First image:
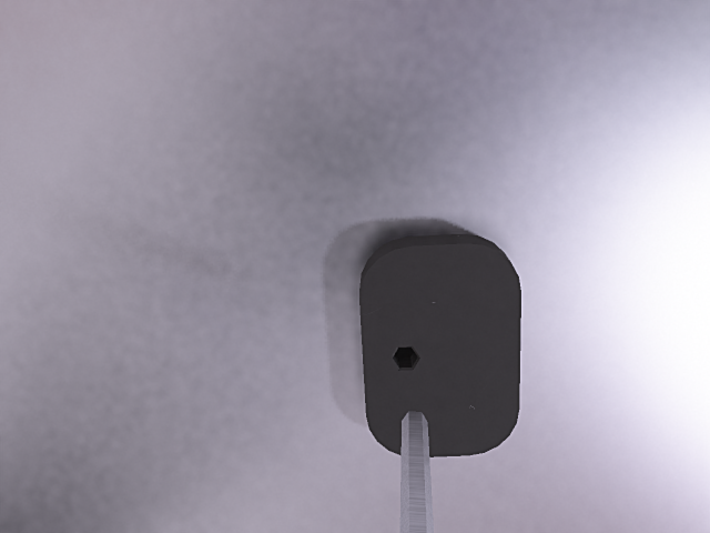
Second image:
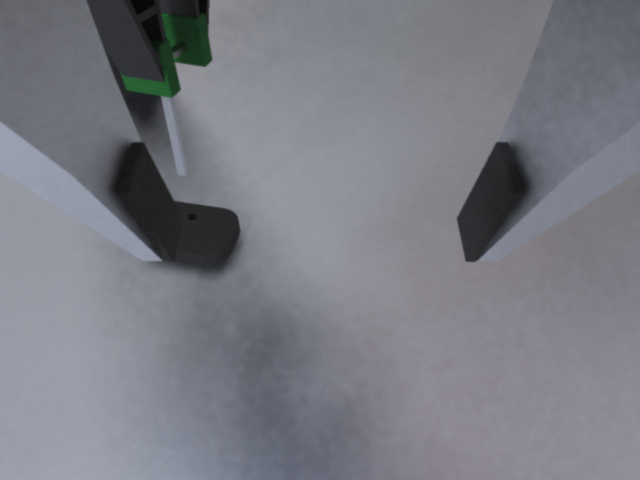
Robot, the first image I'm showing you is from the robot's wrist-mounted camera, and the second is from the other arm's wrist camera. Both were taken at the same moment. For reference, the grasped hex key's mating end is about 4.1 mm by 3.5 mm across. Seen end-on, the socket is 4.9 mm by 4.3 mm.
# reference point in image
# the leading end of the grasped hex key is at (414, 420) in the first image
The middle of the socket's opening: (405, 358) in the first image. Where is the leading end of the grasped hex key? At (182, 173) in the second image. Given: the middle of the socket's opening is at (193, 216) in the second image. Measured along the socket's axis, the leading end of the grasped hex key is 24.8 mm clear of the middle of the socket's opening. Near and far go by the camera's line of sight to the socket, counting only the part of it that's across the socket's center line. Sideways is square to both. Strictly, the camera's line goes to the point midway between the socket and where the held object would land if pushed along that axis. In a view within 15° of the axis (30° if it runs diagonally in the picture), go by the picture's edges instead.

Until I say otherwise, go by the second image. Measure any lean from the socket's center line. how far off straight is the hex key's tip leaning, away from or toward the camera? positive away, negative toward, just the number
-2°

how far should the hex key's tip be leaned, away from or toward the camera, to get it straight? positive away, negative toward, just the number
+2°
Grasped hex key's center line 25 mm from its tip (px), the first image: (416, 520)

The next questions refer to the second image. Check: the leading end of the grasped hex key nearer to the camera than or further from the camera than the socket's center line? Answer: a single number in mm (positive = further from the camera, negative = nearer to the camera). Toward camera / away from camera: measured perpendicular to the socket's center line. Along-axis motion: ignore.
-0.5

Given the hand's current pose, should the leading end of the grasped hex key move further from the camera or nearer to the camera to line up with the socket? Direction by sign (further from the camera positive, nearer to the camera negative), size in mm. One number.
0.5
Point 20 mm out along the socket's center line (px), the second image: (183, 182)

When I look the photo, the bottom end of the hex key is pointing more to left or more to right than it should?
left

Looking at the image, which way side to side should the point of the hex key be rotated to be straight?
Right
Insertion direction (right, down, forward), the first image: [0.01, -0.30, 0.95]
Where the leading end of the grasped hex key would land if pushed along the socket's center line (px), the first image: (405, 354)
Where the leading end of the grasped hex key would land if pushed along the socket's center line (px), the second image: (194, 216)
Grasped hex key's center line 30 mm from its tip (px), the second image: (169, 106)

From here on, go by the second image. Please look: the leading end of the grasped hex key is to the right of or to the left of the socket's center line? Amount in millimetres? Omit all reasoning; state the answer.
Right, 0.6 mm
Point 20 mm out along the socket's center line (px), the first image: (411, 410)
